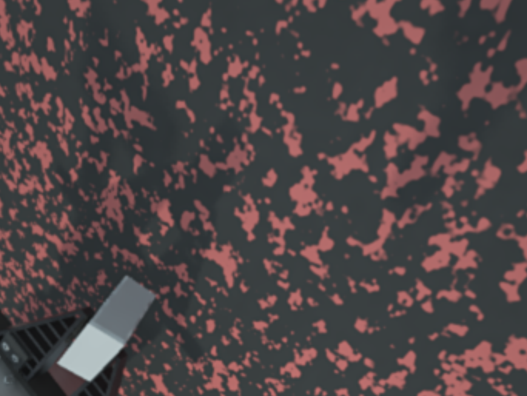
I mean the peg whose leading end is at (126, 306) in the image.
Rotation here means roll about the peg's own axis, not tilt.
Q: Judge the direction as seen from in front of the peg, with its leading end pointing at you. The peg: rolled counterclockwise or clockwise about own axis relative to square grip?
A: counterclockwise
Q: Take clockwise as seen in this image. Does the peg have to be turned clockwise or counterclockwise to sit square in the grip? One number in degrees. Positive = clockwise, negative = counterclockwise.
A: +24
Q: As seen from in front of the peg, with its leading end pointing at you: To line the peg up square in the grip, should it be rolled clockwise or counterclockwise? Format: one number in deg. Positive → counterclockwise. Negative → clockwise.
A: -24
